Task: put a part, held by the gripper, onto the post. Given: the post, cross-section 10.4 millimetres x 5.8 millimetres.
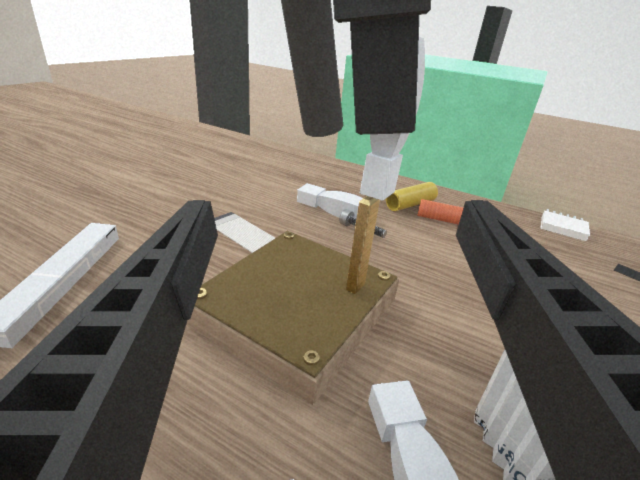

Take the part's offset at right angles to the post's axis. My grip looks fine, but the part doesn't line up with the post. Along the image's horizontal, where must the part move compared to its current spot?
To the left of it.
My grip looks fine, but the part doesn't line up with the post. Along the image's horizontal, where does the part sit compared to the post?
To the right of it.
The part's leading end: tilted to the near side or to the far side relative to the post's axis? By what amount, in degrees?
Near side, 5°
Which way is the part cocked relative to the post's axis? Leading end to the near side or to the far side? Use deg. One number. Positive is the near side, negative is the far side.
5
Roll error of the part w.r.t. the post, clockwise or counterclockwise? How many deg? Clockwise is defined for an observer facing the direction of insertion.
Counterclockwise, 4°
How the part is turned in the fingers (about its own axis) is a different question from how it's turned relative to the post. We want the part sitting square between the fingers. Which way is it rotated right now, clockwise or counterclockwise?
Right now it's rotated clockwise, by 18°.
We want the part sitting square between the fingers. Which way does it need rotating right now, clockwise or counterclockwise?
It needs rotating counterclockwise, by 18°.
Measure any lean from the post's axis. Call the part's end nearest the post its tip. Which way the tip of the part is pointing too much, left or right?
It points too much to the left.
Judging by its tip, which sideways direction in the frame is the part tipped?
Left
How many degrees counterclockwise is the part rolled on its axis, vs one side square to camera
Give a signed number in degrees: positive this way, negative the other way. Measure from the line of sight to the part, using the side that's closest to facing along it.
-17
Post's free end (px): (370, 196)
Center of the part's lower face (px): (377, 192)
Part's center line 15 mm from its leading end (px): (384, 158)
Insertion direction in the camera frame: [-0.08, 0.85, 0.52]
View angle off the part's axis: 72°
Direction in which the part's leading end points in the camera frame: [-0.13, 0.89, 0.44]
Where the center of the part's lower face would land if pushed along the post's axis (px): (376, 195)
